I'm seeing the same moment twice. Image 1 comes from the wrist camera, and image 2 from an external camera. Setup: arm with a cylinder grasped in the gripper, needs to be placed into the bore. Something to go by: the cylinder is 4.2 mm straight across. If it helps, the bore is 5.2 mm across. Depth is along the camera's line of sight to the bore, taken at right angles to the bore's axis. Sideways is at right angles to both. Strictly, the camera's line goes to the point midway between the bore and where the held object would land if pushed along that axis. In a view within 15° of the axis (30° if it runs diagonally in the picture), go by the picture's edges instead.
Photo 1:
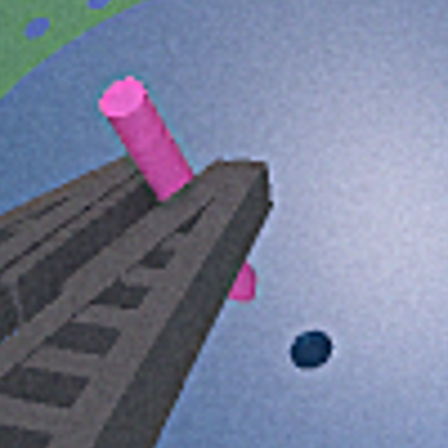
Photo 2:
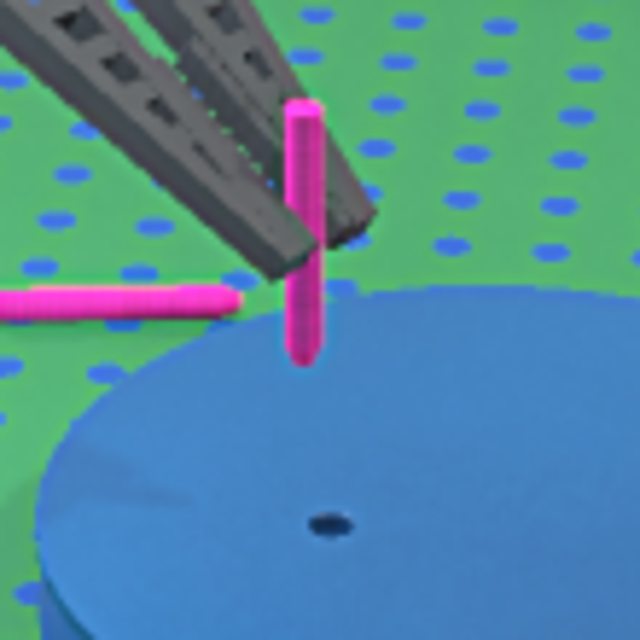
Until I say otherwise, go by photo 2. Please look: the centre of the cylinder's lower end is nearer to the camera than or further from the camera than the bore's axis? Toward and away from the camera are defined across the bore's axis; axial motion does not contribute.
further
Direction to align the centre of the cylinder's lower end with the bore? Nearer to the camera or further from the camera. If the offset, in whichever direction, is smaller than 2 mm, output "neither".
nearer
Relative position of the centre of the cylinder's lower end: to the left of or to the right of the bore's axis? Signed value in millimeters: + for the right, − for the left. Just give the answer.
-3.1
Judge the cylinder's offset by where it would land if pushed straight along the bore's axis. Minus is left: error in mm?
-3.1 mm
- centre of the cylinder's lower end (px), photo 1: (246, 294)
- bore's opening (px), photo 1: (311, 349)
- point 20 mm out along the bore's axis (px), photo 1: (253, 260)
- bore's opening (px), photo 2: (330, 524)
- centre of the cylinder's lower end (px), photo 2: (303, 363)
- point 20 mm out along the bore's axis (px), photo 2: (331, 372)
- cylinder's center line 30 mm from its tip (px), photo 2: (303, 123)
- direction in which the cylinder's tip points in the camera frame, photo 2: [-0.02, 0.81, 0.58]
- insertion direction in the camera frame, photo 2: [-0.02, 0.81, 0.58]
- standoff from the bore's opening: 19.8 mm
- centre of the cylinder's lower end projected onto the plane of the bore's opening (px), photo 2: (303, 513)
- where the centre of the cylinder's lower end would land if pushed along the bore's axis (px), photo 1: (305, 379)
